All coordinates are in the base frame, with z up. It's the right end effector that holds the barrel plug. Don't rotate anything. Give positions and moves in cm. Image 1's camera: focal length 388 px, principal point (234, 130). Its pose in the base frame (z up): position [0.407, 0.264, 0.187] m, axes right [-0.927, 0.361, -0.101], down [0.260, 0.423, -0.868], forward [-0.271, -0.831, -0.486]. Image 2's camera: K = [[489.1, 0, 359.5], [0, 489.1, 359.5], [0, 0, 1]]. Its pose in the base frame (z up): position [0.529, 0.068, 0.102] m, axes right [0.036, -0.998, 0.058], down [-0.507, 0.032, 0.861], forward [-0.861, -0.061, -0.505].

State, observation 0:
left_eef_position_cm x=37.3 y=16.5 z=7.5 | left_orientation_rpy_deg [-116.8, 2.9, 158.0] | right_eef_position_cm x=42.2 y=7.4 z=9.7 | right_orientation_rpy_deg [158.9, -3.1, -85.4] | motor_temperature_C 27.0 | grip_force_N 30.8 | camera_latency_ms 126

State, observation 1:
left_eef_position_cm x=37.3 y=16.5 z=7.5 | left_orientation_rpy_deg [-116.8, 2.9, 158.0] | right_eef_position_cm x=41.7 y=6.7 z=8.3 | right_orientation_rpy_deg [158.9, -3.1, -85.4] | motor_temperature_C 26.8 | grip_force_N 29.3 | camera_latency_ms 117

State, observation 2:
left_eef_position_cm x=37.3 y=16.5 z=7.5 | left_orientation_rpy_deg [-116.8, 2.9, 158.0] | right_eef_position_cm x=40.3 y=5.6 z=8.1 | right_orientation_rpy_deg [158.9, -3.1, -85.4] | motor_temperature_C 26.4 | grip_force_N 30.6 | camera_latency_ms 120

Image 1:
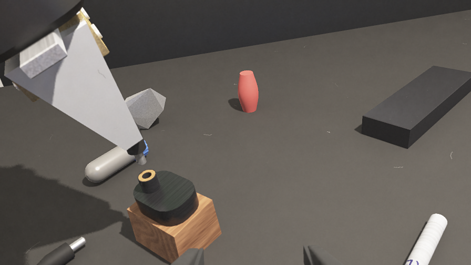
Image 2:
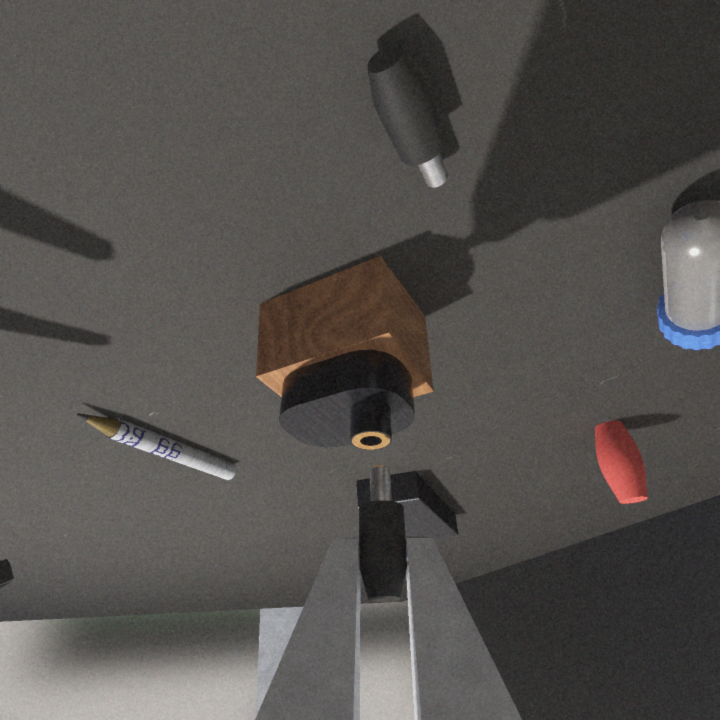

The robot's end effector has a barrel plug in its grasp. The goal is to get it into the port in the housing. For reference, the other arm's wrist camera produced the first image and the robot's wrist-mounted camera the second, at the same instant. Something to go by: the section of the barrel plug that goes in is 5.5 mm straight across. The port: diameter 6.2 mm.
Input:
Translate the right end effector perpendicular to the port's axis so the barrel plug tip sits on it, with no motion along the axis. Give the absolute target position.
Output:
x=40.3 y=5.8 z=8.1
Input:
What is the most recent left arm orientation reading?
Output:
[-116.8, 2.9, 158.0]
